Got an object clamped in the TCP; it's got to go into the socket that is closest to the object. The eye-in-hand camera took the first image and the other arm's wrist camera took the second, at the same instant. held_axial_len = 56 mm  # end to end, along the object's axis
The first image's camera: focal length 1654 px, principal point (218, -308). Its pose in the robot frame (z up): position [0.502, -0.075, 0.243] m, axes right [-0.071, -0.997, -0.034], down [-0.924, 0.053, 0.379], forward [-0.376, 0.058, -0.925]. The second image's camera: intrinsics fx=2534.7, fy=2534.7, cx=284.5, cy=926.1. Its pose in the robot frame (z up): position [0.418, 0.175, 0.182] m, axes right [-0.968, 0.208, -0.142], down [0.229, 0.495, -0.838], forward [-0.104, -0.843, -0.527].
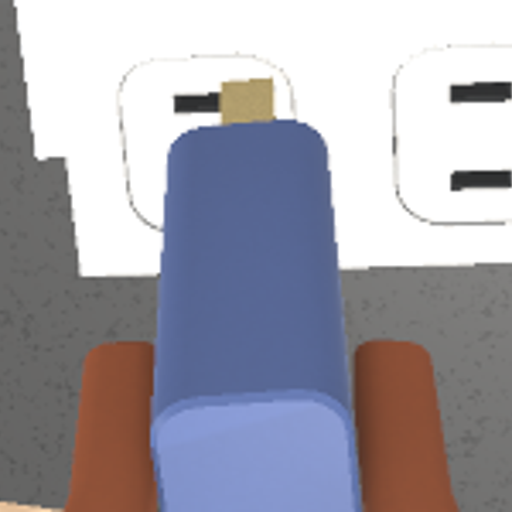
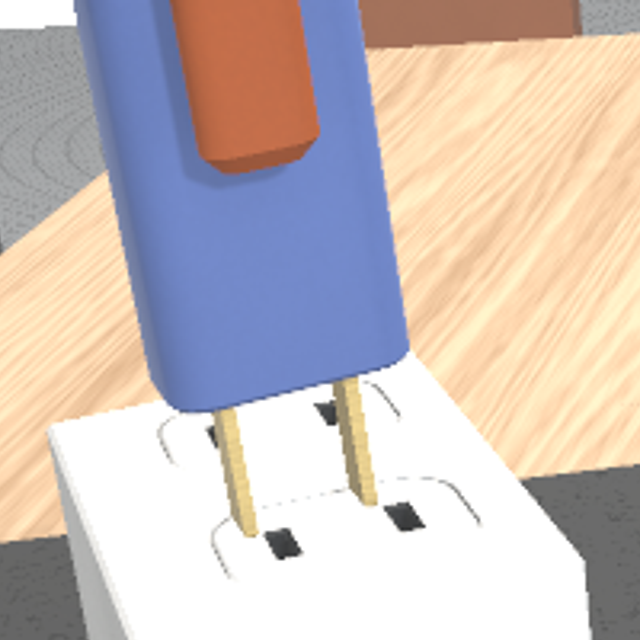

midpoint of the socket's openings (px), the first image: (209, 146)
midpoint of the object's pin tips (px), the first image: (252, 128)
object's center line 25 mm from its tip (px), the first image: (255, 271)
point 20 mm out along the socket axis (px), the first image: (202, 262)
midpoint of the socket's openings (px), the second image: (343, 530)
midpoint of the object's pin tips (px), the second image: (305, 513)
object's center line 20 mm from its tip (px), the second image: (271, 325)
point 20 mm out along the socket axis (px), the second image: (316, 340)
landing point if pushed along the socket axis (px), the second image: (305, 517)
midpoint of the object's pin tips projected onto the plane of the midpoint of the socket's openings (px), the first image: (252, 126)
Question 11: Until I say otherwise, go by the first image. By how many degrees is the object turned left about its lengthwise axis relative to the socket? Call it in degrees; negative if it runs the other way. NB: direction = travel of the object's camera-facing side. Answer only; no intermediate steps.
2
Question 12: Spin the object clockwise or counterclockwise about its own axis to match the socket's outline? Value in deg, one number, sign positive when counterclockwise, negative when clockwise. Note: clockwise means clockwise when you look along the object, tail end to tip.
-2
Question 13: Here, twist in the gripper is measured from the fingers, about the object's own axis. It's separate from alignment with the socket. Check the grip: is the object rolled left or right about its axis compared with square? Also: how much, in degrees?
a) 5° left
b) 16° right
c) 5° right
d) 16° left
a
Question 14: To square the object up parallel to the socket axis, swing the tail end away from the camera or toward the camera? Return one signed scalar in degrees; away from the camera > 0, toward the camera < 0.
1
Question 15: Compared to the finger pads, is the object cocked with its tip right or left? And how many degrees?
0°
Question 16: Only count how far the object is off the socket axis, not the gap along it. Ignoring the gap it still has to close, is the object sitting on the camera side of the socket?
Yes
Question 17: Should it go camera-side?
No.
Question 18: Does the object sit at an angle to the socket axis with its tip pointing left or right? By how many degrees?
1° left
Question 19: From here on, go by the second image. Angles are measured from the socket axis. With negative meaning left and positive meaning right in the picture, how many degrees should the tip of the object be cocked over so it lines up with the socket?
-2°
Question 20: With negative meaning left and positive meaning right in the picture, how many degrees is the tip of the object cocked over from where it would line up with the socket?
2°
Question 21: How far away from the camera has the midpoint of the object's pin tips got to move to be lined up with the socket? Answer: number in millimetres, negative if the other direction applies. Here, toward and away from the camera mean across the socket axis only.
-4.8
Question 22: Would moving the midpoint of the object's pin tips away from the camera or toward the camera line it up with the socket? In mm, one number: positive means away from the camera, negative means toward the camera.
-4.8
